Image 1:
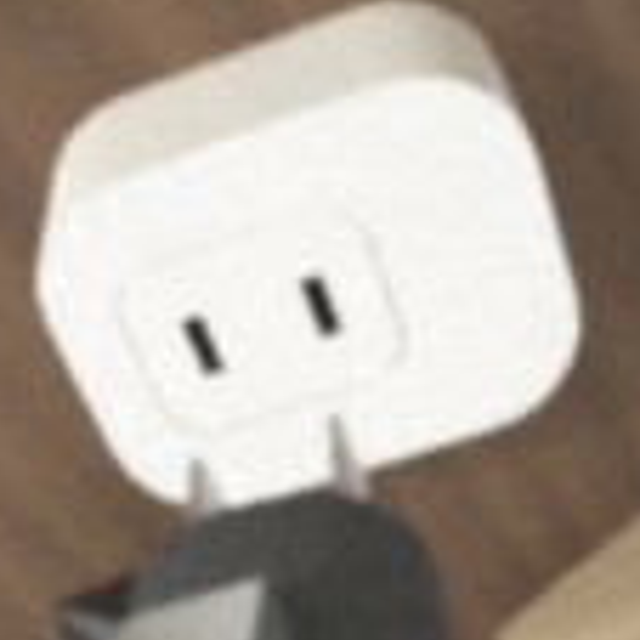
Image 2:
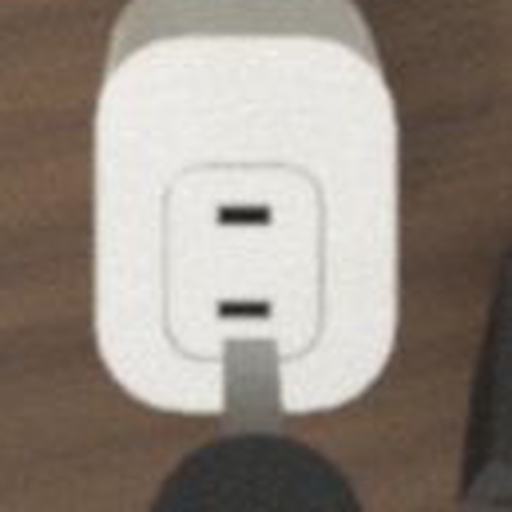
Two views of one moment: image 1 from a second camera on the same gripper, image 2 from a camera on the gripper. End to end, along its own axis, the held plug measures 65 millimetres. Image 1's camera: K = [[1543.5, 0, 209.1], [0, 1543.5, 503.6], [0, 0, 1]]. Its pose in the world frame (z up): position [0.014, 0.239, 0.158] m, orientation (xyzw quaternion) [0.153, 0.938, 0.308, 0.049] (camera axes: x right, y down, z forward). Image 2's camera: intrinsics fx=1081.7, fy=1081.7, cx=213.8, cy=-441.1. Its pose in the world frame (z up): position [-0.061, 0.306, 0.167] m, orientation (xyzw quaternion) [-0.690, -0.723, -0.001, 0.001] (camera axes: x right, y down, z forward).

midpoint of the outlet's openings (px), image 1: [261, 326]
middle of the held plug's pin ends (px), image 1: [275, 460]
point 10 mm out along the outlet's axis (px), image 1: [264, 378]
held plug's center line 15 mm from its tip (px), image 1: [282, 565]
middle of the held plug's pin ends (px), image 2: [249, 397]
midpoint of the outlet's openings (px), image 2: [243, 262]
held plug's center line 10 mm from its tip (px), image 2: [252, 472]
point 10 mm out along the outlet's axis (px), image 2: [245, 314]
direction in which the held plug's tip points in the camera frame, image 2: [0.00, 0.00, 1.00]
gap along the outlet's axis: 24 mm
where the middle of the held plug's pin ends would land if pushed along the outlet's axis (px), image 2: [243, 258]
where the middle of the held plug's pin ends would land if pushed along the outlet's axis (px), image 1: [266, 324]
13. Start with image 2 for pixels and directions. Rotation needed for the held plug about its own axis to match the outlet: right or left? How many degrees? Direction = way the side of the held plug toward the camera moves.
0°
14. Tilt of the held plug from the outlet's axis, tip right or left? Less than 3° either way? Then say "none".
none
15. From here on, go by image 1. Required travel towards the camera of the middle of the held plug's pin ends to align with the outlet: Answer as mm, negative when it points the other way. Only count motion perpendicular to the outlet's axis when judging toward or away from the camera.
0
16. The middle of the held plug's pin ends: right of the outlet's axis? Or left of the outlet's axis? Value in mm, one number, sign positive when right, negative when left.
1
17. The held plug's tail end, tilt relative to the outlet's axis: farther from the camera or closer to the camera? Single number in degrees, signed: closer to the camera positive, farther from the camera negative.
0
